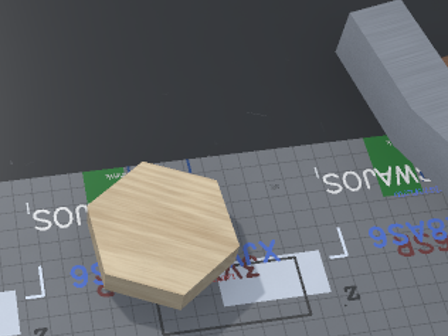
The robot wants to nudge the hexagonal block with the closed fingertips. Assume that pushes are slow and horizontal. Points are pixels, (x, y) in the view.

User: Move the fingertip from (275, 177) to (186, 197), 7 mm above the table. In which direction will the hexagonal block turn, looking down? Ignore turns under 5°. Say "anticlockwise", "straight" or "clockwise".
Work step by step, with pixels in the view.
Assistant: In the view, it goes mostly left.
The center of mass is at (161, 234).
The push's line passes above the center of mass.
Pushing left, above the center of mass, turns it counterclockwise.
Answer: anticlockwise
